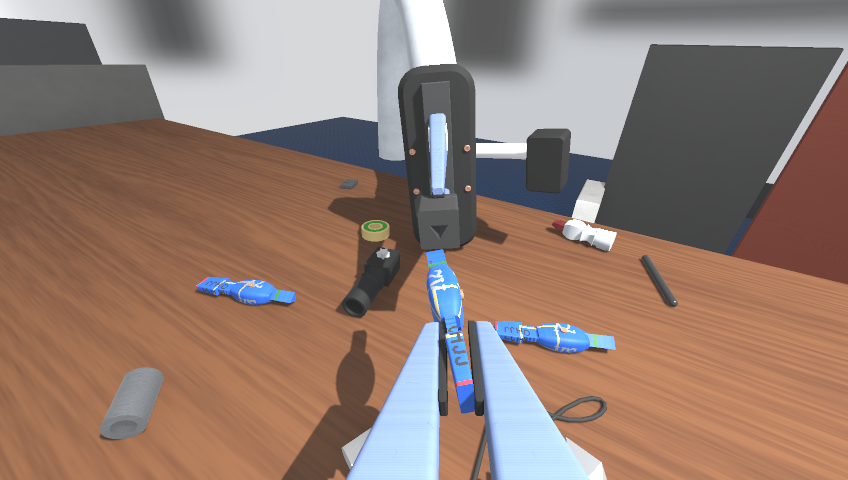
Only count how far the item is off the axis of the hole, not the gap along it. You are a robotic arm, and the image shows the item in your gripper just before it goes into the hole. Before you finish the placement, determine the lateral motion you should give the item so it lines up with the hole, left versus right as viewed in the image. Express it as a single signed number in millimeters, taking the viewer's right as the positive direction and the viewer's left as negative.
+1.5 mm
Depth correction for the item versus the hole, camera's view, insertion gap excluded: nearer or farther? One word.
nearer
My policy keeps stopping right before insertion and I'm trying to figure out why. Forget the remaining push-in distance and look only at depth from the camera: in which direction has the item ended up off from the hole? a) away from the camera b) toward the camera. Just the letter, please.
a
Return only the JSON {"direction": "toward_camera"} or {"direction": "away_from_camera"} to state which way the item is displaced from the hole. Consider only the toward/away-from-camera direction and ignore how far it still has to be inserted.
{"direction": "away_from_camera"}
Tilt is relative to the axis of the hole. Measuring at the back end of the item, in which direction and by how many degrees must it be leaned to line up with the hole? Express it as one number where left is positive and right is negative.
+7.9°
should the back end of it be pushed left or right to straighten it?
left
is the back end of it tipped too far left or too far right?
right
